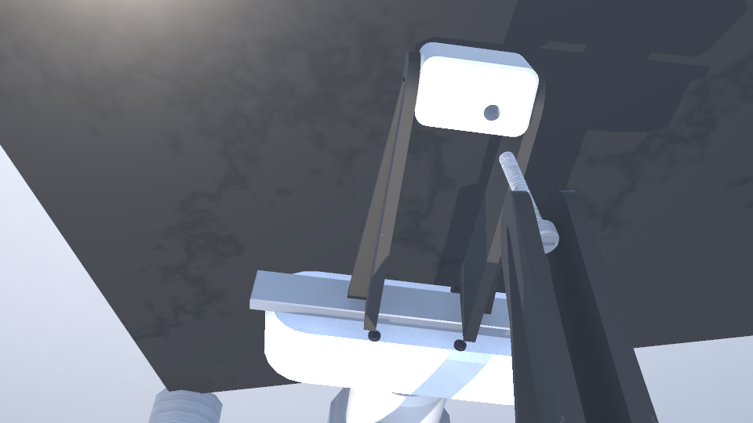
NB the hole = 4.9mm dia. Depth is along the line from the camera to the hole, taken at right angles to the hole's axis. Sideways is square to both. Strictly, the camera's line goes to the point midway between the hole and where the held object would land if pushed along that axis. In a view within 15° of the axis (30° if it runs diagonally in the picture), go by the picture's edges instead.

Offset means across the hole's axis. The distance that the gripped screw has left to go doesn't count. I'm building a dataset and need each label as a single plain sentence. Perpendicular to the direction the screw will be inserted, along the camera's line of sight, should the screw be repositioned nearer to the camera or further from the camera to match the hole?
It should be repositioned nearer to the camera.
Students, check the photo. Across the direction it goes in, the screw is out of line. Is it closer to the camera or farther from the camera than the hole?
Farther
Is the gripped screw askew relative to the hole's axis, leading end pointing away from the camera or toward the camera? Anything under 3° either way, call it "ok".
Toward
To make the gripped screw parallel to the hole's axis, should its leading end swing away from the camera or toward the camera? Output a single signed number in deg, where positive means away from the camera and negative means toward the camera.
18
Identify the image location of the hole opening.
(492, 112)
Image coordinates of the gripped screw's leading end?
(506, 157)
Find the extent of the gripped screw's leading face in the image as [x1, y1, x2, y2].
[498, 151, 513, 163]
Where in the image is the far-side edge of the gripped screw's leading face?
(508, 162)
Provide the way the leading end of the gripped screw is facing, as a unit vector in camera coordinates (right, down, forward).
[-0.12, -0.67, 0.73]
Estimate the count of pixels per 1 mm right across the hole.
3.5
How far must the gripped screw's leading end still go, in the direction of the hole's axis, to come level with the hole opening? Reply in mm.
28.4 mm
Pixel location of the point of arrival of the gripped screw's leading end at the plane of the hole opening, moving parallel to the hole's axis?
(490, 122)
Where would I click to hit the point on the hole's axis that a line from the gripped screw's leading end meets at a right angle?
(508, 146)
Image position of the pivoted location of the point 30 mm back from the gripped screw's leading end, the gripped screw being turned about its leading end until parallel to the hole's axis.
(529, 207)
